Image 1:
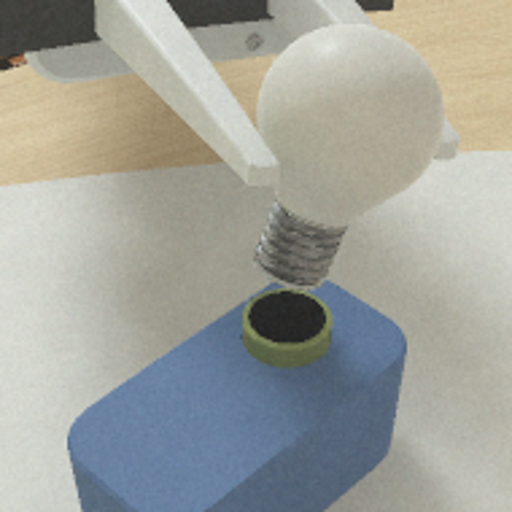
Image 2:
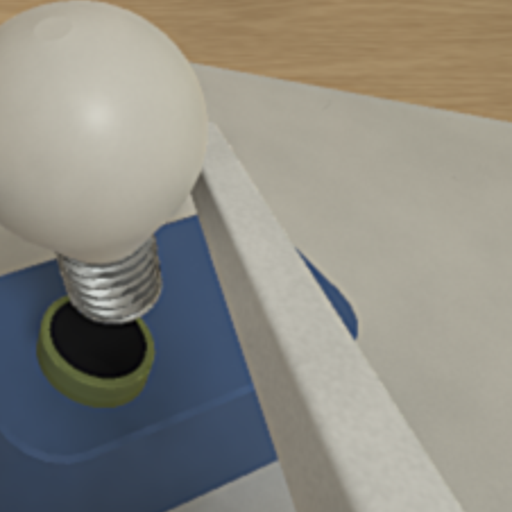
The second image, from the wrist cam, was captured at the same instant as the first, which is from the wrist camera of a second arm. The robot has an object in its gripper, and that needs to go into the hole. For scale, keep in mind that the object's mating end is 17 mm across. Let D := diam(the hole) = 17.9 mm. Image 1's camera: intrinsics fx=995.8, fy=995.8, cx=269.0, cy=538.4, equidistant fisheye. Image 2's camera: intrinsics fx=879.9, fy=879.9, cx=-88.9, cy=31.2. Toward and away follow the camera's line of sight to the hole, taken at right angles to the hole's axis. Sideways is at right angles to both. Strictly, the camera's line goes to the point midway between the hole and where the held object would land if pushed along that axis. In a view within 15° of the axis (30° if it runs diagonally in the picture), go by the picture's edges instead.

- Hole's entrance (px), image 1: (287, 316)
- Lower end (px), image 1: (288, 270)
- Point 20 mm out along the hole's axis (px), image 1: (290, 249)
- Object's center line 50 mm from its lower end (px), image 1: (370, 66)
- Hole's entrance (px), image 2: (97, 336)
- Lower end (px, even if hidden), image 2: (114, 284)
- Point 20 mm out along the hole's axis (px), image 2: (118, 261)
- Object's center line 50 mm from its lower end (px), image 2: (62, 68)
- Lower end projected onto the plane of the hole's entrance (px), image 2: (99, 335)
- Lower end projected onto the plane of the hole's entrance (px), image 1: (286, 317)
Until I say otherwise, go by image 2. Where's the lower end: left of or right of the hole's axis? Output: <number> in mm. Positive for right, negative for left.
+0.3
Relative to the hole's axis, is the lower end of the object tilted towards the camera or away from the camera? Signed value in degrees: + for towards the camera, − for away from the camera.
-10
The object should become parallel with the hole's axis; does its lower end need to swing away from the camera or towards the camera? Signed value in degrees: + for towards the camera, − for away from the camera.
+10
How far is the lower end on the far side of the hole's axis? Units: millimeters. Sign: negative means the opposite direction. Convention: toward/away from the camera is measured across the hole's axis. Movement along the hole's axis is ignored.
+0.2
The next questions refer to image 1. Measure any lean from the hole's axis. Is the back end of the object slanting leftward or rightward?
It slants rightward.
